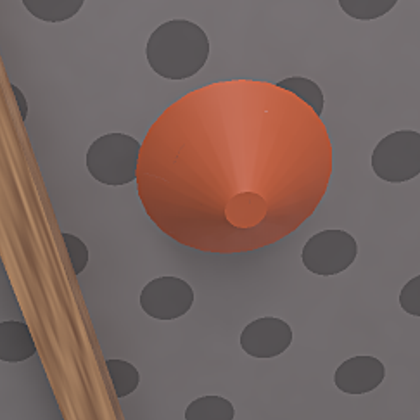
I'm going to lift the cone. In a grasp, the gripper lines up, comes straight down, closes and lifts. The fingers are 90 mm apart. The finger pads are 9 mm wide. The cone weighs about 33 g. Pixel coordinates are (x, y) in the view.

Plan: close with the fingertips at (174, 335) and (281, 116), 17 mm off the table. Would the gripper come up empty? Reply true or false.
true
